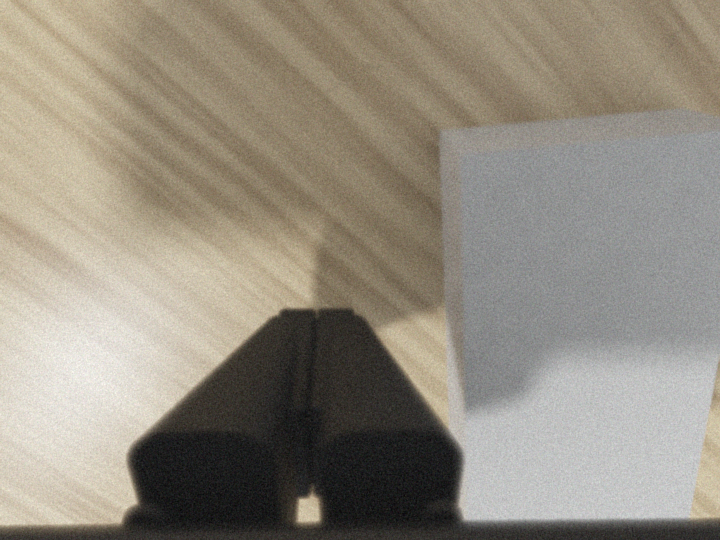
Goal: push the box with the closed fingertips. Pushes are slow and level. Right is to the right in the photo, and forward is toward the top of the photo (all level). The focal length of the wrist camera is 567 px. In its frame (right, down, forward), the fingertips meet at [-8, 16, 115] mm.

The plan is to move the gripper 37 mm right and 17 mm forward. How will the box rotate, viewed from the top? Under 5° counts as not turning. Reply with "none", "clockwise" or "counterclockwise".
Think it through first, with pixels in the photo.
The push goes from [318, 349] to [511, 272].
In the photo, it goes mostly right.
The center of mass is at [569, 336]. Projected to the push's height, it's at [571, 340].
The push's line passes above the center of mass.
Pushing right, above the center of mass, turns it clockwise.
Answer: clockwise
